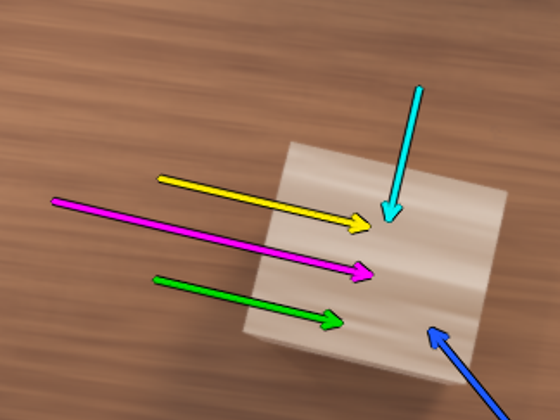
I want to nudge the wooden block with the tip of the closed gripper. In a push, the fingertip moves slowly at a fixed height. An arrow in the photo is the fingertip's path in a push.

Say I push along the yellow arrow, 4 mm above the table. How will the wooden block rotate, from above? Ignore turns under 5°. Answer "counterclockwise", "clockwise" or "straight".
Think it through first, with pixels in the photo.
The push goes from (160, 178) to (366, 226).
In the photo, it goes mostly right.
The center of mass is at (375, 272). Projected to the push's height, it's at (374, 279).
The push's line passes above the center of mass.
Pushing right, above the center of mass, turns it clockwise.
Answer: clockwise
